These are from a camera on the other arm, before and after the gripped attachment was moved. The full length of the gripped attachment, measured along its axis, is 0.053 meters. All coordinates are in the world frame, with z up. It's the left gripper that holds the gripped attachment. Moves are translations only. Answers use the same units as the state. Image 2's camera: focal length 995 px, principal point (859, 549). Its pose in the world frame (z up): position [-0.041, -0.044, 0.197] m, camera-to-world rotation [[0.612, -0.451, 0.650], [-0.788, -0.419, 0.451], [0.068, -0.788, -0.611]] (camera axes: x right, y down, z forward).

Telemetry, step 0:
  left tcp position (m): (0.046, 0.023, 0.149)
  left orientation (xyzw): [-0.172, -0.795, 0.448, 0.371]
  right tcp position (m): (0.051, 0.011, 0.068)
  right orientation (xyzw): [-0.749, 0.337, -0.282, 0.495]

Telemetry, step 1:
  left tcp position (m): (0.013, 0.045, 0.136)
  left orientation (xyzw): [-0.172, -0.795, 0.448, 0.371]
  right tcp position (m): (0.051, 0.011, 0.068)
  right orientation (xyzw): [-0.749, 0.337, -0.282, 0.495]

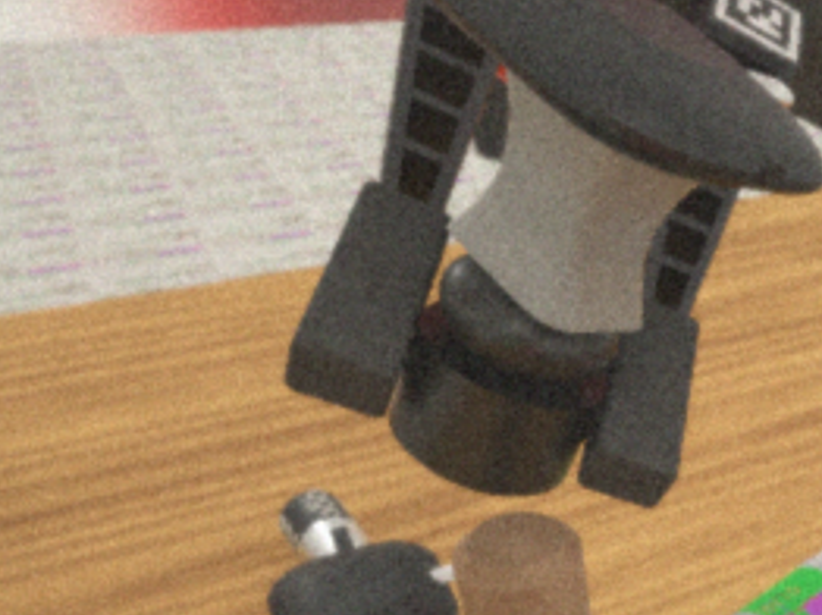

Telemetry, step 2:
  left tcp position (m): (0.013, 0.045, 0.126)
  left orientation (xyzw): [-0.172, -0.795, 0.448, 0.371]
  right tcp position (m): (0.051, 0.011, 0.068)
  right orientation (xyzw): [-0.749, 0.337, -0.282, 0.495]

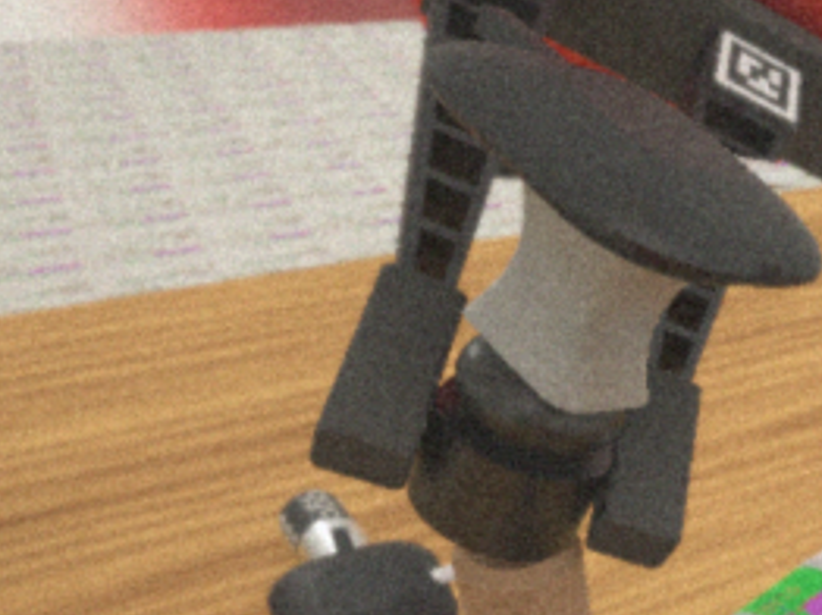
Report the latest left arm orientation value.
[-0.172, -0.795, 0.448, 0.371]

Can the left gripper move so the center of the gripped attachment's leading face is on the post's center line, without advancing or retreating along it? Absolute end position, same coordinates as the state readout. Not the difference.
(0.014, 0.043, 0.126)

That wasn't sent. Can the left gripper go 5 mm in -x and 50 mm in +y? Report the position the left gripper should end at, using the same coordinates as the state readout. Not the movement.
(0.008, 0.095, 0.126)

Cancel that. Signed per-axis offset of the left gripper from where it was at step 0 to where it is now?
(-0.033, 0.022, -0.023)
